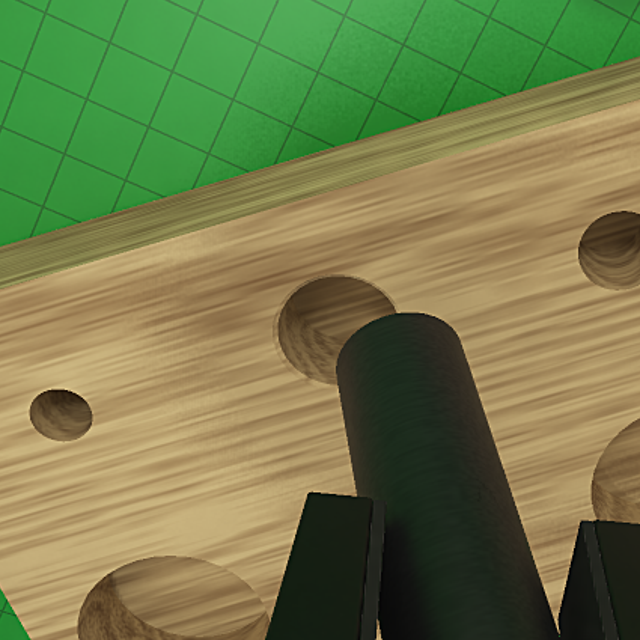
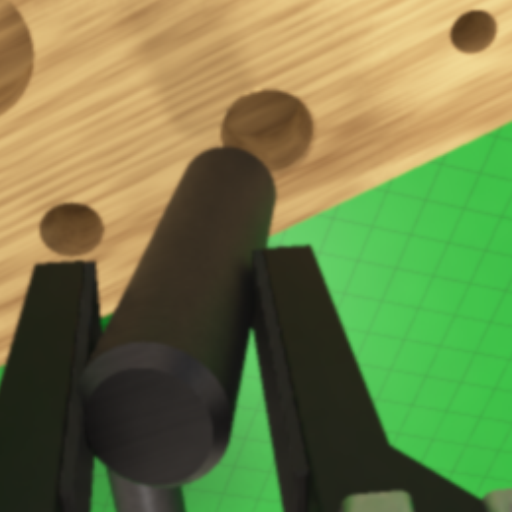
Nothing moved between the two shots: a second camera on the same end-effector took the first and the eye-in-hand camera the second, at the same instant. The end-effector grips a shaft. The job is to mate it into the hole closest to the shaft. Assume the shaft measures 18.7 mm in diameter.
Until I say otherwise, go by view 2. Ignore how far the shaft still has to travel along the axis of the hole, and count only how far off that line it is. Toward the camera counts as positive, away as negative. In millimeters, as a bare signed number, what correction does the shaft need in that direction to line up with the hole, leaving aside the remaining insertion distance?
2.7
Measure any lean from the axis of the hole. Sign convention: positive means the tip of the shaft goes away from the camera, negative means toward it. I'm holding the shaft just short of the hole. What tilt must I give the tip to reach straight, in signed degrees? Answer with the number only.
-12.3
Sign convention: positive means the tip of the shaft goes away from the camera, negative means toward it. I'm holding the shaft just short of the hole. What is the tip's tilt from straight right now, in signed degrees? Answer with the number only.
12.3
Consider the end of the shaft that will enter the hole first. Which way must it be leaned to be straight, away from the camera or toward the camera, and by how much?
Toward the camera, 12.3°
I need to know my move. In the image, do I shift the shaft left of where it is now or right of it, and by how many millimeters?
Right of it, 10.0 mm
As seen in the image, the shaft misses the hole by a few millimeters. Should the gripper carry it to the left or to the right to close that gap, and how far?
To the right, 10.0 mm
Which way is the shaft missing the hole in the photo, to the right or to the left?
It's missing it to the left.
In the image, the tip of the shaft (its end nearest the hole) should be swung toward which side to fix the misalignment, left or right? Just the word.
left
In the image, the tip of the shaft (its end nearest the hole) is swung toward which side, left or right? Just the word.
right
